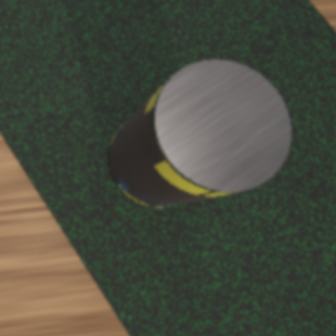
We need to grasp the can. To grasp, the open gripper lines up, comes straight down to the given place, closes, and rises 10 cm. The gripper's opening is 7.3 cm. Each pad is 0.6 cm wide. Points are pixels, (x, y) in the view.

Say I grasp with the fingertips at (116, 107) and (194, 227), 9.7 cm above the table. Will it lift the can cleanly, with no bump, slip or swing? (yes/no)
no
